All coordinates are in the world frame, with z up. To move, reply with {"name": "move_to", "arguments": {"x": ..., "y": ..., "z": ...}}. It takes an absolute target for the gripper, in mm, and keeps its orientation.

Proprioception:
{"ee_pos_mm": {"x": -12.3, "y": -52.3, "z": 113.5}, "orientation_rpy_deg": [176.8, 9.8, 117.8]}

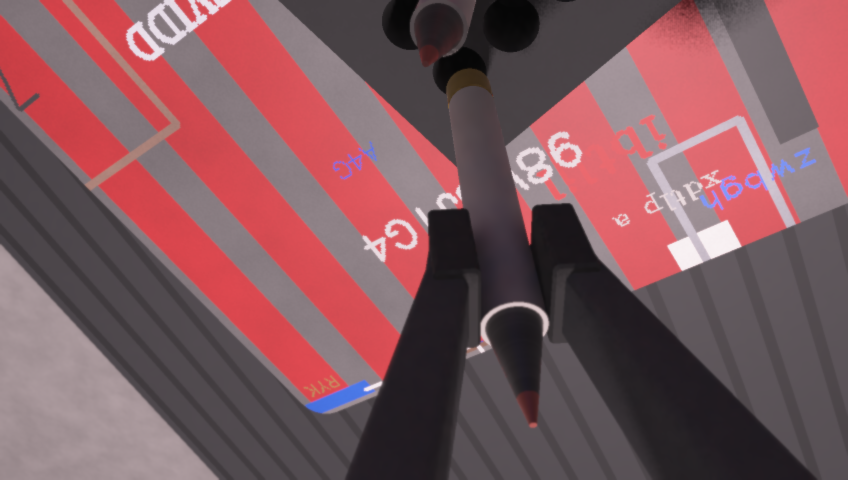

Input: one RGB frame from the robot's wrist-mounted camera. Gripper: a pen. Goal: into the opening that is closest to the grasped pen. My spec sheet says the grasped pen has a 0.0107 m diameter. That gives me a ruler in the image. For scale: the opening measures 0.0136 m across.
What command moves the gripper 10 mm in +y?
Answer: {"name": "move_to", "arguments": {"x": -12.3, "y": -42.3, "z": 113.5}}
